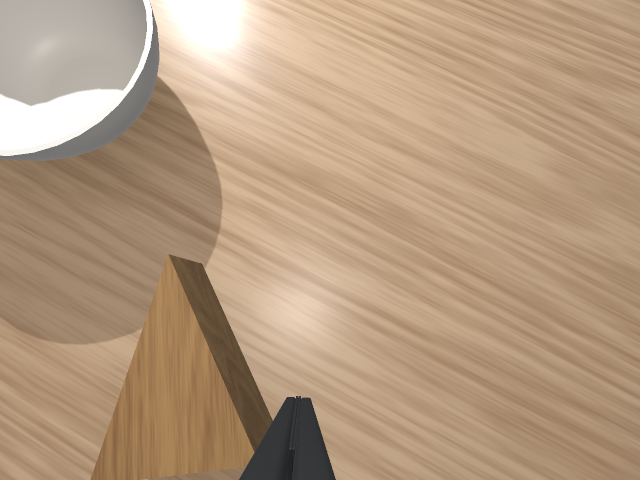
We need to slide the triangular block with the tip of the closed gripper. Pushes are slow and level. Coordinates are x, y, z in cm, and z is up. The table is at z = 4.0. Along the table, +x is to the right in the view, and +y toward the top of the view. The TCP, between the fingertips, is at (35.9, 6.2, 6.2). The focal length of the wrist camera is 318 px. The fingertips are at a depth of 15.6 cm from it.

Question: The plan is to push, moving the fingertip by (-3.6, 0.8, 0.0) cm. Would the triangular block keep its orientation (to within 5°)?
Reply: No.

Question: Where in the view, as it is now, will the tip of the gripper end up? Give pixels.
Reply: (225, 394)

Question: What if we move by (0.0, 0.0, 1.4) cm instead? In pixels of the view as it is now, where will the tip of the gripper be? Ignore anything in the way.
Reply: (296, 422)
